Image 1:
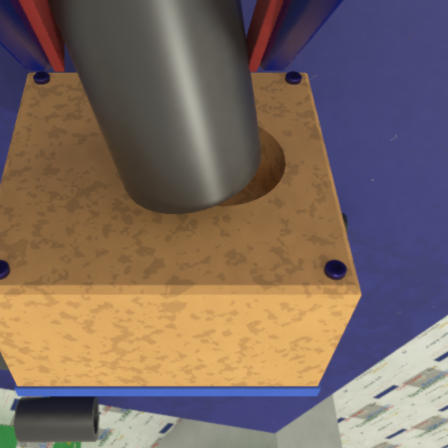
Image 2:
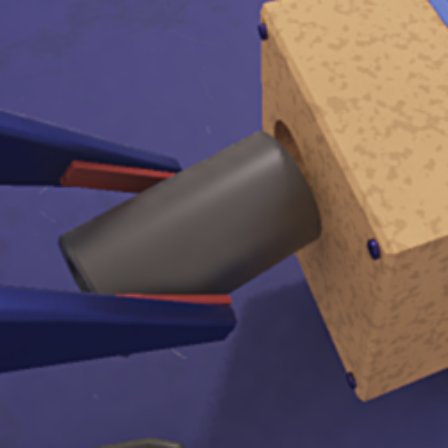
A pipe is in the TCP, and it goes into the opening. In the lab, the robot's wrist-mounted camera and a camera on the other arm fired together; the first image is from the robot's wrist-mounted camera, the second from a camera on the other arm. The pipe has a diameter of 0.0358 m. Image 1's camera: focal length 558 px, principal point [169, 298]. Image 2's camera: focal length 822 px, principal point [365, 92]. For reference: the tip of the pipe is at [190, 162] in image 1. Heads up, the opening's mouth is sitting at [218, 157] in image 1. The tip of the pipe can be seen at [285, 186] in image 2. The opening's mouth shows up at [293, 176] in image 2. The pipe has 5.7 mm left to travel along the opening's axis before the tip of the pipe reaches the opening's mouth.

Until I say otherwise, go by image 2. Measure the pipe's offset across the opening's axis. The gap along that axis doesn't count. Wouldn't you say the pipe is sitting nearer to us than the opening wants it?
Yes

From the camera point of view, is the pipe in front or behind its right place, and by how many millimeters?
In front, 11 mm

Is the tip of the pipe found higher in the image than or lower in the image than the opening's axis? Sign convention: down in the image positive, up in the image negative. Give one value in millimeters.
2

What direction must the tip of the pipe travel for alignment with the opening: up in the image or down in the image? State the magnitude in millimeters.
Up, 2 mm

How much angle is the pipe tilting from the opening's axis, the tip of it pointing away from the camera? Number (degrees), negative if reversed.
7

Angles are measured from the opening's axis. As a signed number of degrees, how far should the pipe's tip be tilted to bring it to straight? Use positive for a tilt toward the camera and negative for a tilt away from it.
+7°

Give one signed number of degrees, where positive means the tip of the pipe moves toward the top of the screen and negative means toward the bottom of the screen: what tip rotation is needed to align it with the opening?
-12

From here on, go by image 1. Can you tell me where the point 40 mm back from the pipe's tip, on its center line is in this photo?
[148, 6]

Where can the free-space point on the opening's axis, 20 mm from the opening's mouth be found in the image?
[224, 92]

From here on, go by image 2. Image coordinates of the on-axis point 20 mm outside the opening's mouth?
[230, 196]

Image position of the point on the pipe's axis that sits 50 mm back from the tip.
[127, 276]

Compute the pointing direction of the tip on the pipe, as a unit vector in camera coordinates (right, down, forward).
[0.79, -0.43, 0.44]

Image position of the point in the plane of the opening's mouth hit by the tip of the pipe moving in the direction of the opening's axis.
[303, 180]

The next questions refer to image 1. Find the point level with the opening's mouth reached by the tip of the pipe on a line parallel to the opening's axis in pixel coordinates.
[189, 179]

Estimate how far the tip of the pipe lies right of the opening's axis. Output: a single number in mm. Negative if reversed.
-7

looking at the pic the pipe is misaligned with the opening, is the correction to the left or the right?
to the right

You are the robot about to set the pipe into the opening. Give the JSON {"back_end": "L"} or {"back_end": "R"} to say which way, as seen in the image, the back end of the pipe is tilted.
{"back_end": "L"}

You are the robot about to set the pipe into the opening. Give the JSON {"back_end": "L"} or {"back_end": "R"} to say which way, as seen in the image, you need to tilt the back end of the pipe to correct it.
{"back_end": "R"}
